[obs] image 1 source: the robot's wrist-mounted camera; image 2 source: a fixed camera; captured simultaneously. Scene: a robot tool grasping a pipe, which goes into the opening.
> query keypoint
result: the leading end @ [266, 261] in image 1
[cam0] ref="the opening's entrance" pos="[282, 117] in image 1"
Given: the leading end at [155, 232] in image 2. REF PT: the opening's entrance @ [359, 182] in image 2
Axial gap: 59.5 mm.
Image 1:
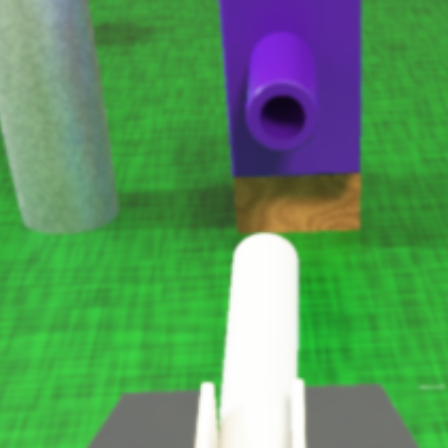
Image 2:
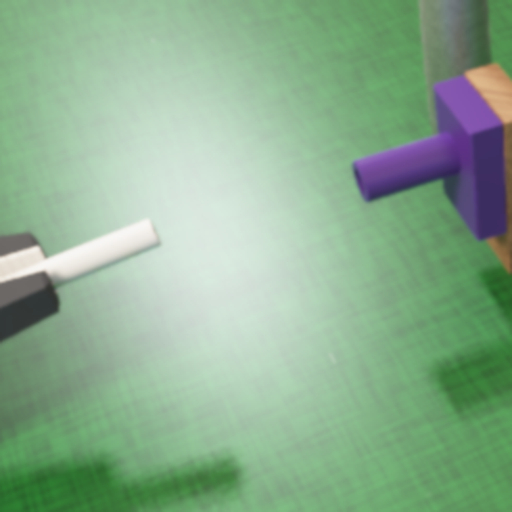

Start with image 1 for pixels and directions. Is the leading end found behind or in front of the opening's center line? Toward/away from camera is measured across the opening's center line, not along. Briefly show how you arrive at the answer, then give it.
Image 1: leading end at [266, 261], opening at [282, 117]
Image 2: leading end at [155, 232], opening at [359, 182]
Let g be the gap along the axis, d the offset away from image 1's camera, and s the offset to the right in image 1
s ≈ -2.2 mm
In image 1 it looks 17.0 mm out along the axis: 0.33 g + 0.94 d + 0.02 s = 17.0
In image 2 it looks 58.4 mm out along the axis: 0.98 g + 0.13 d - 0.14 s = 58.4
Solving: g = 59.7 mm, d = -2.8 mm
Answer: In front
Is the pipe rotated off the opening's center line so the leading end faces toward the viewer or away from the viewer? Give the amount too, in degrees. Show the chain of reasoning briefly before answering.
If it were straight, the pipe would be seen about 27° from end-on
It's seen about 34° from end-on
Its back end leans 34 - 27 = 7° away from the viewer, so its leading end points toward the viewer
Answer: Toward, 7 degrees
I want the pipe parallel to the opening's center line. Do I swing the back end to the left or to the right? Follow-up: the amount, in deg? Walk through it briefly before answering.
Leading end at [266, 261]
30 mm back along its center line: [258, 428]
If it were straight, that would be at [262, 401]
The difference has a component of 4.4 px to the left
At about 10.03 px/mm, that's 4.4 / 10.03 = 0.4 mm
Its back end leans asin(0.4 / 30) = 1° that way, so its leading end points to the right
Answer: Right, 1 degree
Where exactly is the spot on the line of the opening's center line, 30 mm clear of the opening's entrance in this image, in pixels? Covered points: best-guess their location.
[283, 186]
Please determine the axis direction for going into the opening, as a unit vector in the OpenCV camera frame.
[-0.03, -0.59, 0.81]
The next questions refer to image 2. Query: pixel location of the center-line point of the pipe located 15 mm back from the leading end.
[104, 253]
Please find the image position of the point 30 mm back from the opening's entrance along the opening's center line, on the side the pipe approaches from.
[261, 212]
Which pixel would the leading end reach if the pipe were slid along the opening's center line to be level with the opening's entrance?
[355, 170]
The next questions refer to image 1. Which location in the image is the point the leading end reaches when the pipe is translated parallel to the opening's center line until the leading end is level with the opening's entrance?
[270, 102]
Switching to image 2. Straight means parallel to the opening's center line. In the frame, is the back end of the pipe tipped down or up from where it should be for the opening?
down
